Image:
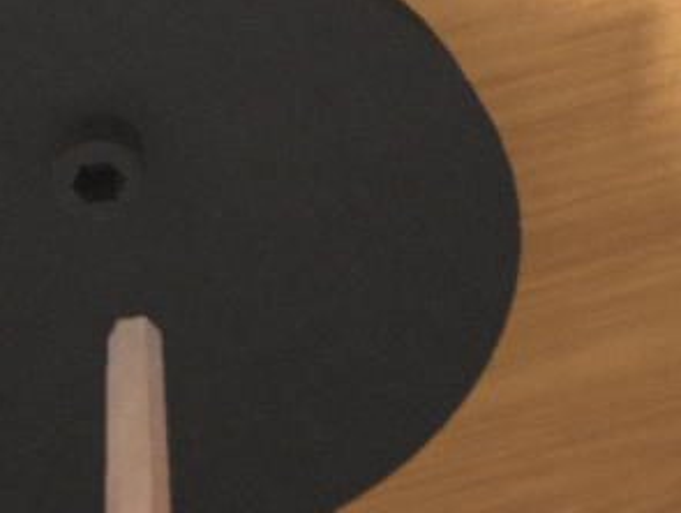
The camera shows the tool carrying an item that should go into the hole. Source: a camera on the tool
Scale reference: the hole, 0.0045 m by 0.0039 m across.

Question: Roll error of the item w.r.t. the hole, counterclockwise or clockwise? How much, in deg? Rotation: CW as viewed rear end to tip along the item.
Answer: 0°
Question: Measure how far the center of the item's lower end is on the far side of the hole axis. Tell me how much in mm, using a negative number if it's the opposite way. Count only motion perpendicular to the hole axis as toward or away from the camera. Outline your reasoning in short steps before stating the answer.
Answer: Tip at (134, 333), hole at (98, 183)
Gap along the axis ≈ 13.9 mm
Pushed straight in, it lands at (131, 209)
Its miss has a component of 26.8 px away from the camera
Scale that way ≈ 9.9 px/mm
Offset = 26.8 / 9.9 = 2.7 mm
Answer: 2.7
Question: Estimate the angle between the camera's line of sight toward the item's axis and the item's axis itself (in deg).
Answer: 44°
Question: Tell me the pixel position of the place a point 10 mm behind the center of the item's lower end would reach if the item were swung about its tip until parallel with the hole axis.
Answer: (137, 454)
